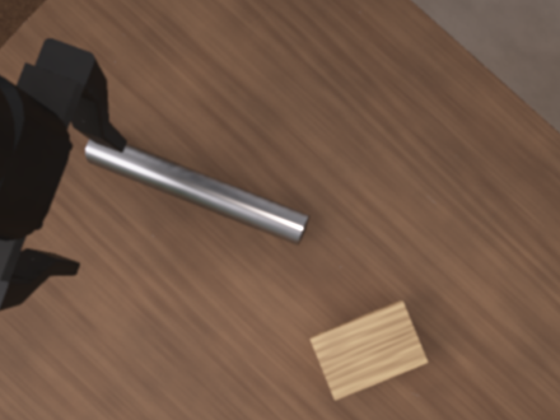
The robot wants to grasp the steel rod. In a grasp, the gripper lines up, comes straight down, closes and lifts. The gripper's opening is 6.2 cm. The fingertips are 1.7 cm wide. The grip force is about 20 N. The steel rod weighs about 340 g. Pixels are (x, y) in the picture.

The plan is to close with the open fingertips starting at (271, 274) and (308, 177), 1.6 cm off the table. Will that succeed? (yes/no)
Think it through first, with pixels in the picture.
Way in: clear.
The fingers overlap it by 0.4 cm from their tips.
They meet a corner or a slope.
That's too steep for friction to hold.
Answer: no
